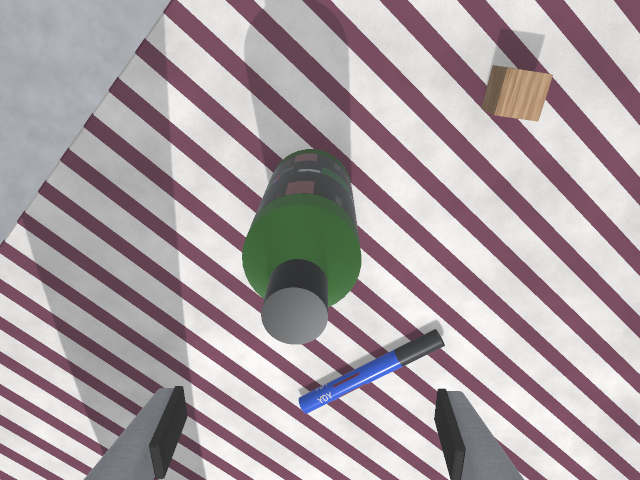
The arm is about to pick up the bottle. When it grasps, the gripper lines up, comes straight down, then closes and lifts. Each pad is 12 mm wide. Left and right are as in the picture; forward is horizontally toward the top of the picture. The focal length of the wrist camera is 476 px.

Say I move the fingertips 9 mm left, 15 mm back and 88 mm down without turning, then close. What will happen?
It's held firmly, and lifts cleanly.
